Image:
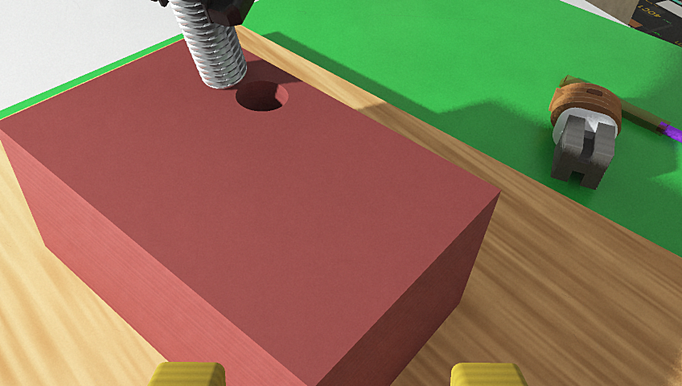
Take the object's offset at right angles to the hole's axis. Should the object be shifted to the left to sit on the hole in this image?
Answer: No
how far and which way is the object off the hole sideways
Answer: 8.8 mm left
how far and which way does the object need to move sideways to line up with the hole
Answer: 8.8 mm right
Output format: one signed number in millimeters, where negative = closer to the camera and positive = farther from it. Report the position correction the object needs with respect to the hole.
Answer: -7.9
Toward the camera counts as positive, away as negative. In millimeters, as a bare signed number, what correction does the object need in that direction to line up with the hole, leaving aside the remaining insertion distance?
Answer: 7.9
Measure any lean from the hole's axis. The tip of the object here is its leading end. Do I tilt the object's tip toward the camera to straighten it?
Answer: Yes.
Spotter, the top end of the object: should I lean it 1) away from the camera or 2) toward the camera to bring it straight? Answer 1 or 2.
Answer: 1
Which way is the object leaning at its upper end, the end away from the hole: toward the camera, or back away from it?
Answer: Toward the camera
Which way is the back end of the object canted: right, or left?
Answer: It's canted left.
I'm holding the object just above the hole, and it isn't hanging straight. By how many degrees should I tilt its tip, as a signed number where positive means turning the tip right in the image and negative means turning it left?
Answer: -11°
